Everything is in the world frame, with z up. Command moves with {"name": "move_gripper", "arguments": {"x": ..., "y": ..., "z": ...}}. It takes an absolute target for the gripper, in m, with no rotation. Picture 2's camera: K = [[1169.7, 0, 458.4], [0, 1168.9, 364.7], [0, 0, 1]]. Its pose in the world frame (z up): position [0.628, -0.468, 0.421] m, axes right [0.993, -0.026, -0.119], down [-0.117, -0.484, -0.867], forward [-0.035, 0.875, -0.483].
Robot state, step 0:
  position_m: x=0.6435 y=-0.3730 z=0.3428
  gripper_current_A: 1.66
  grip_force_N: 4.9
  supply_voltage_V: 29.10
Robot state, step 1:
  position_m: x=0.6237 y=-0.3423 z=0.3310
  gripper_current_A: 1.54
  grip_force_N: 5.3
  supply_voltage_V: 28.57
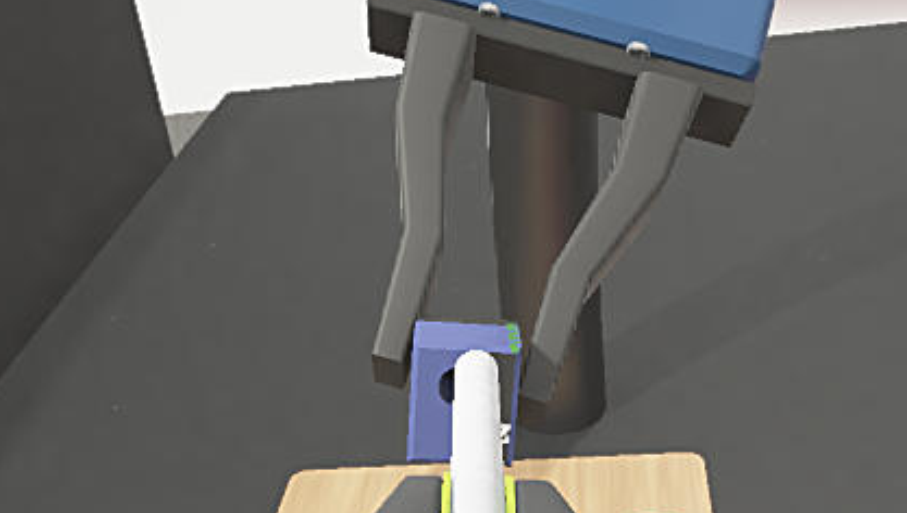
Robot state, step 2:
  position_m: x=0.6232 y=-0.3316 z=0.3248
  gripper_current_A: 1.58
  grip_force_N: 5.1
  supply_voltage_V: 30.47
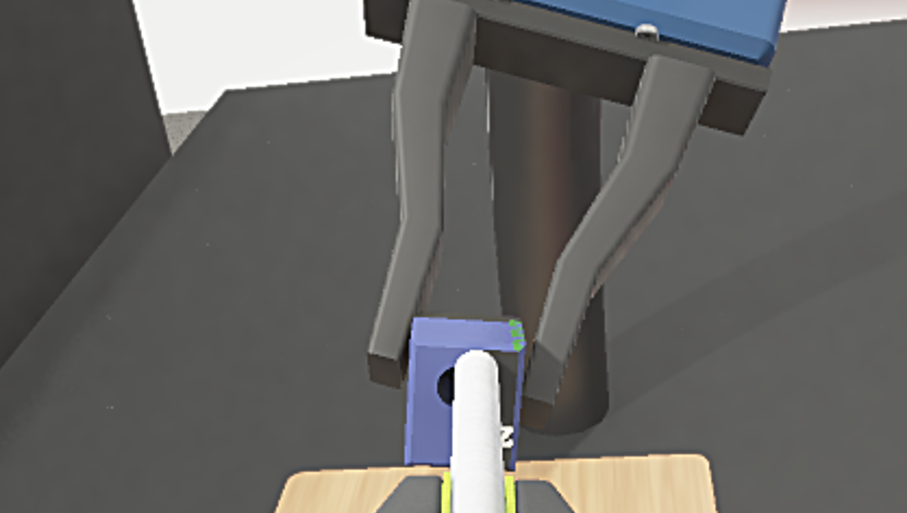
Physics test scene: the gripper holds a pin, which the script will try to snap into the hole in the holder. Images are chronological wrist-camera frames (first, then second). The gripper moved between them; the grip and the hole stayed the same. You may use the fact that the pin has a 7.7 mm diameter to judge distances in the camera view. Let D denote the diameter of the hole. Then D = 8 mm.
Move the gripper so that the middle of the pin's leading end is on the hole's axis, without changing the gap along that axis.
{"name": "move_gripper", "arguments": {"x": 0.6196, "y": -0.3323, "z": 0.3217}}
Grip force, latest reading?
5.1 N
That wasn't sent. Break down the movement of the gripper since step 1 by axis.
x=-0.0005 y=0.0107 z=-0.0062
